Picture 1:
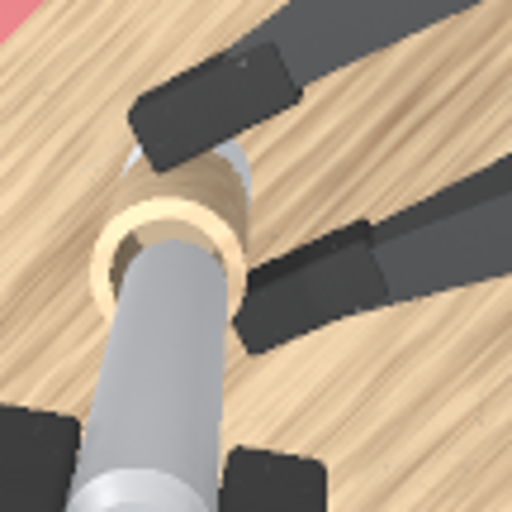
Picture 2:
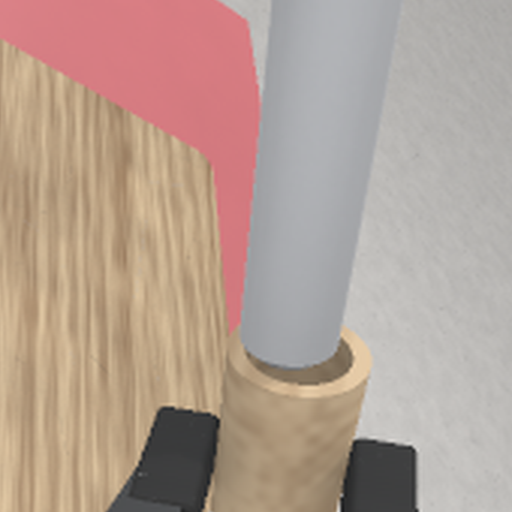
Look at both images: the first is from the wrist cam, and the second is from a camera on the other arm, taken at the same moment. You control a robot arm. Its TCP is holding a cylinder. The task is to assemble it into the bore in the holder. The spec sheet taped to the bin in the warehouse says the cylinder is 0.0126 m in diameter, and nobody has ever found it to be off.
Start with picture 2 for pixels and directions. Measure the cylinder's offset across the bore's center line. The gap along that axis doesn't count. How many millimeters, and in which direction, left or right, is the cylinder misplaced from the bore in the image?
1.5 mm, left
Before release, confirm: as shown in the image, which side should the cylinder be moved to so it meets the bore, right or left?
Right
